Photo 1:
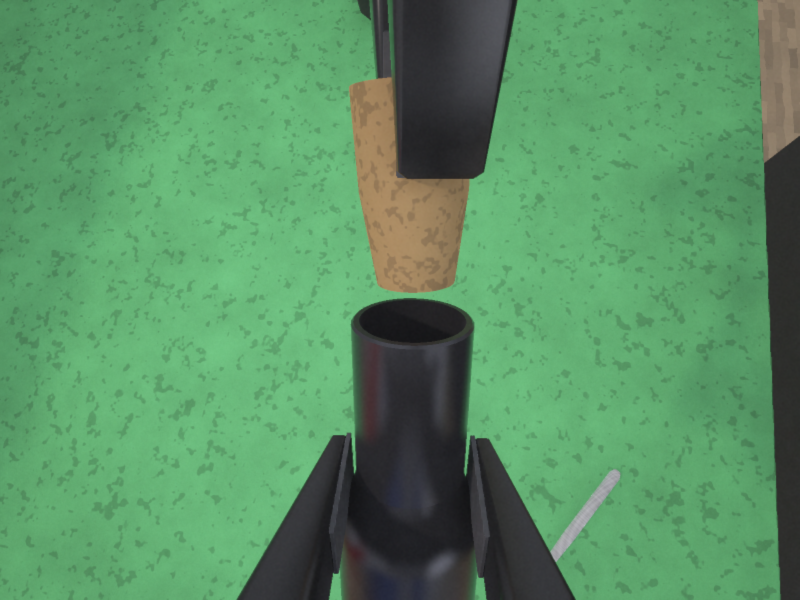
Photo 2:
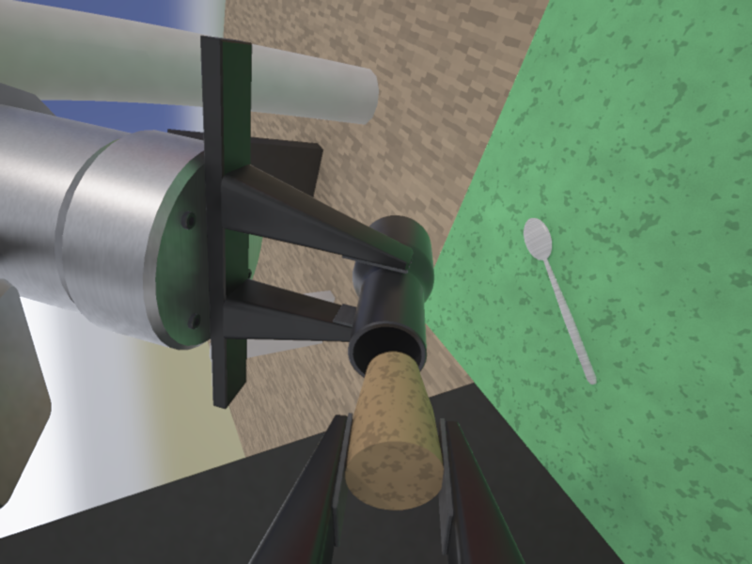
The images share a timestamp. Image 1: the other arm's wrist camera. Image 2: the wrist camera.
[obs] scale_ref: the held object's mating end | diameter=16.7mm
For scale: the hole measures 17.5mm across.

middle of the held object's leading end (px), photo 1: (415, 281)
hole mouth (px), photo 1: (412, 318)
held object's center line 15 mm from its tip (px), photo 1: (413, 186)
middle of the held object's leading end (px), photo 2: (392, 373)
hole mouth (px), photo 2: (387, 355)
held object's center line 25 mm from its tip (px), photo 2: (394, 459)
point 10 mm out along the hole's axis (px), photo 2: (384, 382)
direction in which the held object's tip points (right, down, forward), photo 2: [0.01, -0.44, 0.90]
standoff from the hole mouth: 0.59 cm
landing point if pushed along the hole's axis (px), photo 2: (393, 357)
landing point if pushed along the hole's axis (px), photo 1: (415, 314)
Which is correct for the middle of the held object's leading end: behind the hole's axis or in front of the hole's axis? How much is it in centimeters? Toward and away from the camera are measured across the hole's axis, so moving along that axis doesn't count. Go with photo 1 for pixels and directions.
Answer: behind, 0.18 cm
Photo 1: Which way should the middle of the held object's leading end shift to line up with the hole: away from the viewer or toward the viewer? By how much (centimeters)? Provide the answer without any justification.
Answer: toward, 0.18 cm
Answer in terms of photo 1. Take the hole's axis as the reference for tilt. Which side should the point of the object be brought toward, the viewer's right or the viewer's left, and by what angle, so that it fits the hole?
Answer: The viewer's left, 2°
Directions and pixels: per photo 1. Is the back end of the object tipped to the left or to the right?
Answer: left
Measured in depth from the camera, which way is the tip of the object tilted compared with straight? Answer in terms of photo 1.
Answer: Toward the camera
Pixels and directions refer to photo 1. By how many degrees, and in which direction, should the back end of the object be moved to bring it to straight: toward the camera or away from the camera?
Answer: 2°, toward the camera
